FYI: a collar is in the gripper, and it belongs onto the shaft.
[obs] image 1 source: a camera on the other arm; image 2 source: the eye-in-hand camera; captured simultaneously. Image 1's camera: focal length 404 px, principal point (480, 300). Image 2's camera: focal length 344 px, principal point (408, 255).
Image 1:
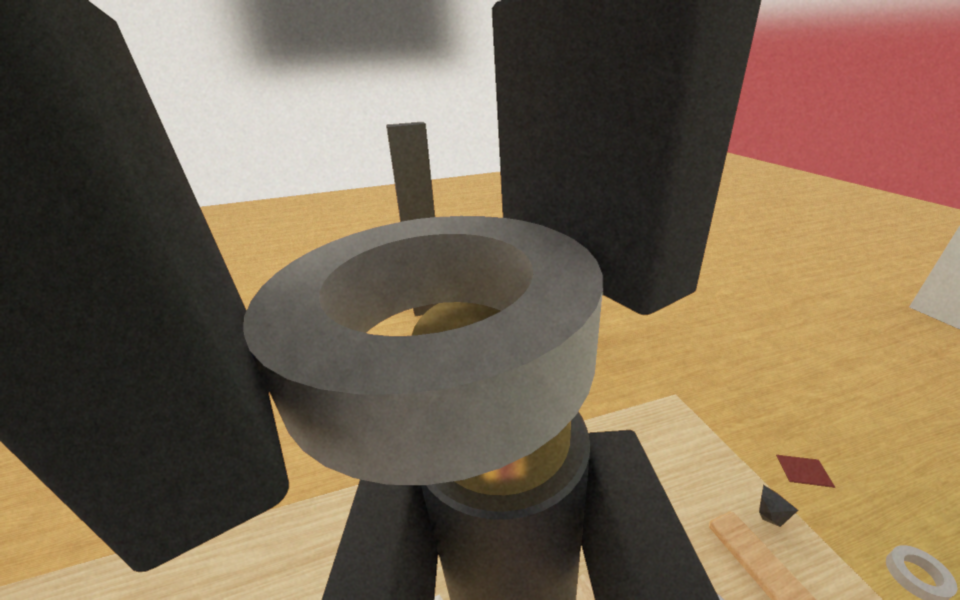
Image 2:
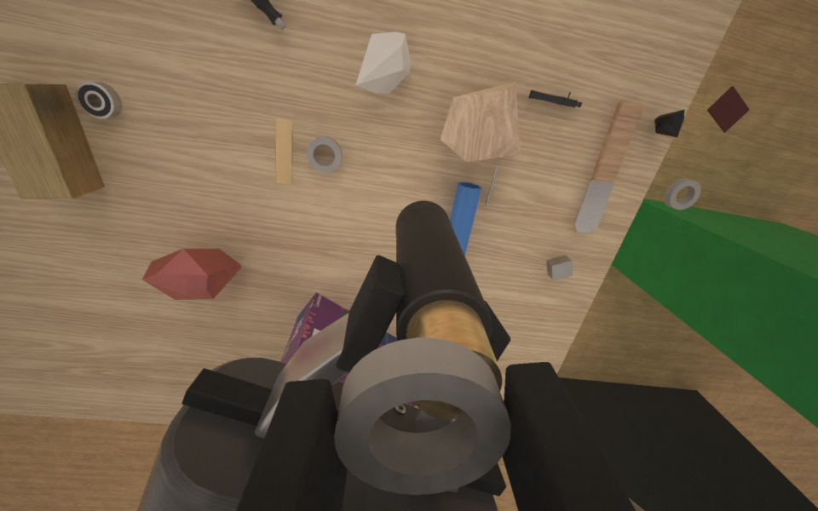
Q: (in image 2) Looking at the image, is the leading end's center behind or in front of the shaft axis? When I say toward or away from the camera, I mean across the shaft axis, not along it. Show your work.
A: Image 2: leading end at (419, 399), shaft at (455, 386)
Image 1: leading end at (439, 350), shaft at (492, 328)
Let g be the gap along the axis, d the offset away from image 2's camera, and s the offset to the right in image 2
s ≈ -7.6 mm
In image 2 it looks 1.3 mm out along the axis: 0.72 g + 0.69 d + 0.05 s = 1.3
In image 1 it looks -1.9 mm out along the axis: 0.82 g - 0.48 d + 0.33 s = -1.9
Solving: g = 1.3 mm, d = 1.0 mm
Answer: Behind
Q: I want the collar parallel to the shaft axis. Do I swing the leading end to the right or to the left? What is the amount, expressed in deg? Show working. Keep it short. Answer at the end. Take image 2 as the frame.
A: Leading end at (419, 399)
10 mm back along its center line: (423, 444)
If it were straight, that would be at (423, 444)
The difference has a component of 0.3 px to the right
At about 5.67 px/mm, that's 0.3 / 5.67 = 0.1 mm
Its rear end leans asin(0.1 / 10) = 1° that way, so its leading end points to the left
Answer: 1° right
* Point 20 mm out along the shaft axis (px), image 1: (478, 150)
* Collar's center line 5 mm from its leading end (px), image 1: (433, 310)
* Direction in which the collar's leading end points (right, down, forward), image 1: [0.07, 0.85, 0.51]
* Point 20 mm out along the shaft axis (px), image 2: (476, 486)
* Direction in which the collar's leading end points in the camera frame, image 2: [-0.04, -0.42, 0.91]
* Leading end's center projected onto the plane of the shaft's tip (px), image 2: (419, 394)
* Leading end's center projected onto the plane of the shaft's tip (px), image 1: (441, 360)
